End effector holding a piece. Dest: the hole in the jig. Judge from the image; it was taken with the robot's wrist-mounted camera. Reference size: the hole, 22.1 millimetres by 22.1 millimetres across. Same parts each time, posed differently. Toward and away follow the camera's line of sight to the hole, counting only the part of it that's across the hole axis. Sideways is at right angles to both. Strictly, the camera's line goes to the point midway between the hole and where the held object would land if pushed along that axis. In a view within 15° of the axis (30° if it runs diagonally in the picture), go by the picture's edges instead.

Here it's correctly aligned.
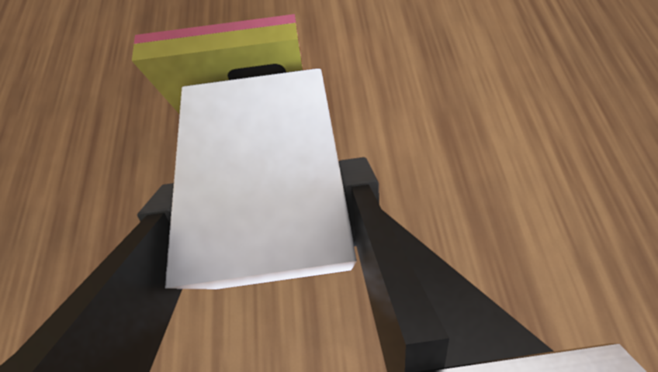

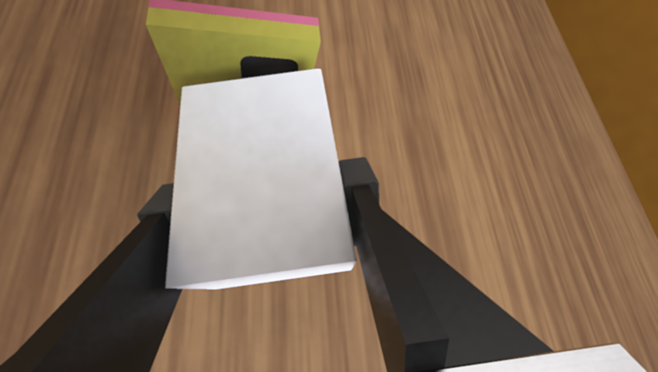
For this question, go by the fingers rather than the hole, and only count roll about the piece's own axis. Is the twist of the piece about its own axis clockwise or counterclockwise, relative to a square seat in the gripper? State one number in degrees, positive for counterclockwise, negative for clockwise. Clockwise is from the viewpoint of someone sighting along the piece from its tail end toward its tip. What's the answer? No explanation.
0

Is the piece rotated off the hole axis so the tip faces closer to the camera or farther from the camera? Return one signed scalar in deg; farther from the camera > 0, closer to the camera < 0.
+1

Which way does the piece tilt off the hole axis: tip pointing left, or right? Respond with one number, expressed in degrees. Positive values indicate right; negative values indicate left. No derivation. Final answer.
-2

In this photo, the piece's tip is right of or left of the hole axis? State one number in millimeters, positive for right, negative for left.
-3.1

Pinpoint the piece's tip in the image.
(262, 94)

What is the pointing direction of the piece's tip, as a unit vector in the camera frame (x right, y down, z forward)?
[-0.13, -0.93, 0.35]

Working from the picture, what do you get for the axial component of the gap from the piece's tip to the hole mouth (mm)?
7.9 mm

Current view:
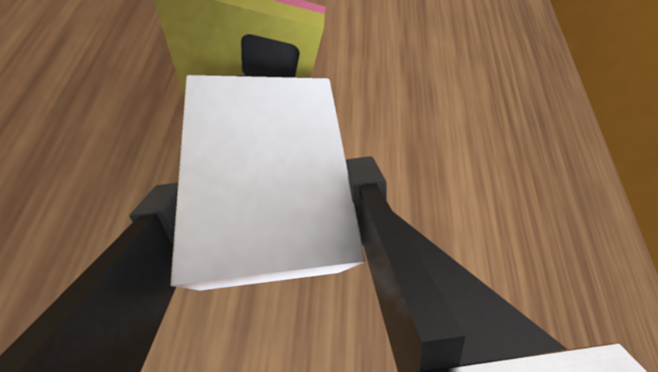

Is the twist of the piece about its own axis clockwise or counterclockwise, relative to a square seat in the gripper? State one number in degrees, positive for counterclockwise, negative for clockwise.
-13

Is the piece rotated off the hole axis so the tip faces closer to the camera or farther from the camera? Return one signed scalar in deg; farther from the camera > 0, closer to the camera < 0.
0

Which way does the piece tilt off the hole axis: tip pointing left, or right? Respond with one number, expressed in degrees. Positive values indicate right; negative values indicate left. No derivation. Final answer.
-11

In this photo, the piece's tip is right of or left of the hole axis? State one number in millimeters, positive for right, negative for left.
-0.9

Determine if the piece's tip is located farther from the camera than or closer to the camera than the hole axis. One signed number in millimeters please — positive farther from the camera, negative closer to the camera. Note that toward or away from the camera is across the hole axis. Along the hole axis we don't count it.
+5.1

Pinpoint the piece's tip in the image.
(261, 94)

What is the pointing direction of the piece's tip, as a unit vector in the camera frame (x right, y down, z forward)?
[-0.13, -0.93, 0.35]

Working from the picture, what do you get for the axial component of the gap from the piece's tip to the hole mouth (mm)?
12.5 mm

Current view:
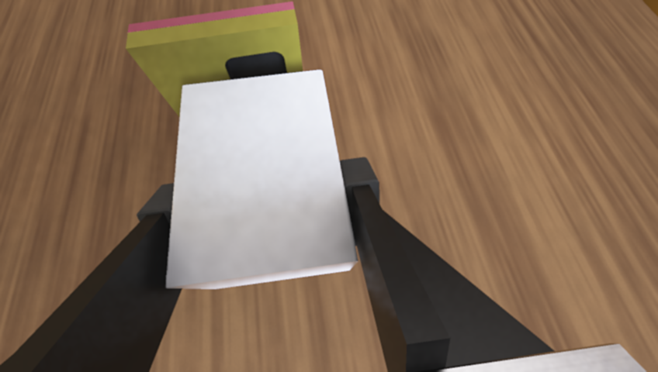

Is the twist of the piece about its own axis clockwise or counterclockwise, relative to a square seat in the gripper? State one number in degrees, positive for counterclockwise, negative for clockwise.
-2

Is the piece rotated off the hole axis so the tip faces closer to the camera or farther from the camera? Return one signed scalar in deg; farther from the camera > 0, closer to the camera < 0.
-4

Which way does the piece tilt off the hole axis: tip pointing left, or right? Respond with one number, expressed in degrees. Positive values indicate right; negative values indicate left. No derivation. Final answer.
+3

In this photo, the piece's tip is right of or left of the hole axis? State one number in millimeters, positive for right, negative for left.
+0.1

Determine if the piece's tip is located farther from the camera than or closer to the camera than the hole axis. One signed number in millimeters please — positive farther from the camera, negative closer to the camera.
+3.3

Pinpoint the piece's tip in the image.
(261, 94)

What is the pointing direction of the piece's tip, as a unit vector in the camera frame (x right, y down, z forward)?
[-0.13, -0.93, 0.35]

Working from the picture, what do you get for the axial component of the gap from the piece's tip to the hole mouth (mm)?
5.6 mm

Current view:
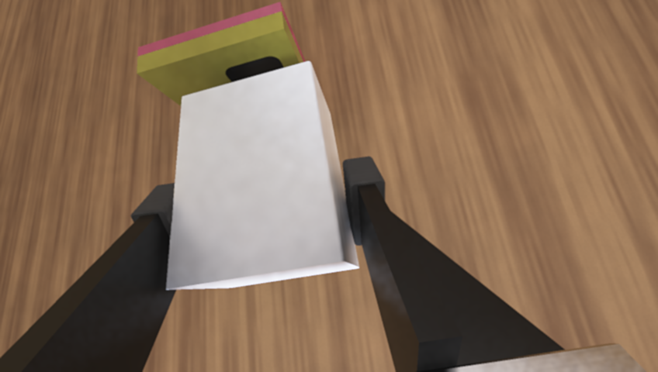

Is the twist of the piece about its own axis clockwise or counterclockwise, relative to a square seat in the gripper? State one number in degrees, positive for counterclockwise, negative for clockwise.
+11

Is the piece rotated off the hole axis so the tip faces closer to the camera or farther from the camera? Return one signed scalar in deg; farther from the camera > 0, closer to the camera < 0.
+3

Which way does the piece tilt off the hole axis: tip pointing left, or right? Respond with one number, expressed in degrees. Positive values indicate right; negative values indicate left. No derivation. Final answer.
+1

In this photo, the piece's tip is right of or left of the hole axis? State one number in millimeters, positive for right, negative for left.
0.0

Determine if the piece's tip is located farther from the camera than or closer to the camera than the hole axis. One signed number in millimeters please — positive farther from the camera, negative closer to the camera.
+0.1

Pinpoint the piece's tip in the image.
(262, 94)

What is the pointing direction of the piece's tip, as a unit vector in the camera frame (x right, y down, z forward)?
[-0.13, -0.93, 0.35]

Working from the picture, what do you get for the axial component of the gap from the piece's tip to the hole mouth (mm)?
6.7 mm

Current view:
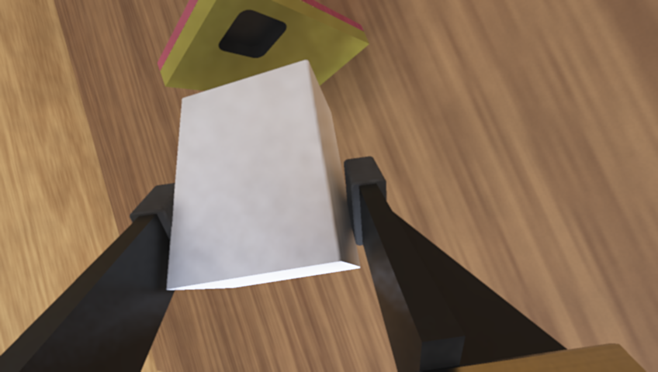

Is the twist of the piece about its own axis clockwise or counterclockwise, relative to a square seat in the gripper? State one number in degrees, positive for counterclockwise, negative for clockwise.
+13

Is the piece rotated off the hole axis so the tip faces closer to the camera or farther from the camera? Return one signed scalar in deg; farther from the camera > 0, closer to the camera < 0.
+13

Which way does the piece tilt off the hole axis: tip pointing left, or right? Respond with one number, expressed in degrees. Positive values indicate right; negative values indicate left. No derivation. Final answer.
+13

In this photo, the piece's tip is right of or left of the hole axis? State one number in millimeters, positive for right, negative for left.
-4.7

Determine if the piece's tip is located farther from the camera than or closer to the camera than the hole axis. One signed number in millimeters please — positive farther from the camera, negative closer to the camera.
+4.6

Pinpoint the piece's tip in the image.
(262, 94)

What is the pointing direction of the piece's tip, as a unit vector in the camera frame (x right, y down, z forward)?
[-0.13, -0.93, 0.35]

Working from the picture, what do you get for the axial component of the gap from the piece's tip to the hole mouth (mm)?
21.4 mm

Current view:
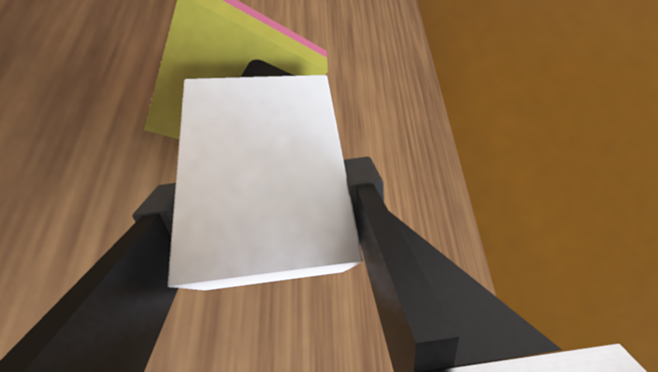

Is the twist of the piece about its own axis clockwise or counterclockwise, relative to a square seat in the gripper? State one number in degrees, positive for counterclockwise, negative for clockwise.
-9

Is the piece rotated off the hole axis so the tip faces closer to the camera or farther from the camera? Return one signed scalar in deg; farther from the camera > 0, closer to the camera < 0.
-2

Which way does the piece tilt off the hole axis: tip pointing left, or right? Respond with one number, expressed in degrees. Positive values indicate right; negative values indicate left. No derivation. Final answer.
-5

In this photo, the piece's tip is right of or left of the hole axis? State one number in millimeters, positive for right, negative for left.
-2.0

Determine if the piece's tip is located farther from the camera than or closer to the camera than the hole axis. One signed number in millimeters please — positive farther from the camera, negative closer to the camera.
-4.7

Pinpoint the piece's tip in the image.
(261, 94)

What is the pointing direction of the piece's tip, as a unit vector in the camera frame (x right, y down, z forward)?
[-0.13, -0.93, 0.35]

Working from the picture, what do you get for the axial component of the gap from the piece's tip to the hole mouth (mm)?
9.5 mm

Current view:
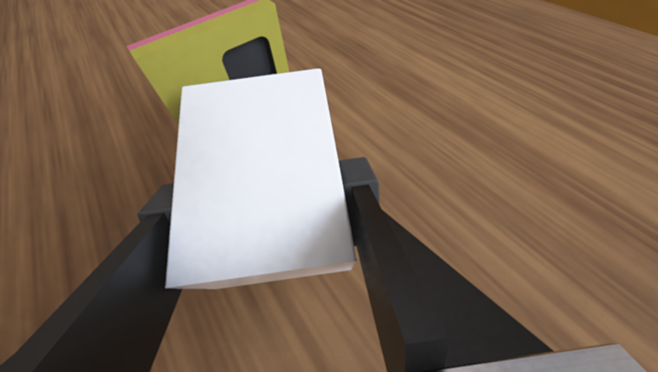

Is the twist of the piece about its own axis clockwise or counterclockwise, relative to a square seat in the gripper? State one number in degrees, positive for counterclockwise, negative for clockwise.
0

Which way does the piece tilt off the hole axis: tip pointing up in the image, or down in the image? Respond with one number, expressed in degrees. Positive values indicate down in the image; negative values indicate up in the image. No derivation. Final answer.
-33

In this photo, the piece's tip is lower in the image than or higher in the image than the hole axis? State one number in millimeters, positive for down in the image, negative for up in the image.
+5.0

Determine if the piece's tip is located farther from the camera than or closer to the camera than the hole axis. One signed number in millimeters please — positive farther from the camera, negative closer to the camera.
-2.2

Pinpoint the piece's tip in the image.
(262, 94)

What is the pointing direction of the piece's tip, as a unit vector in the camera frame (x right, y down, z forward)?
[-0.13, -0.93, 0.35]

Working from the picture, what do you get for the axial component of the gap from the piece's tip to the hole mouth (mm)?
19.2 mm
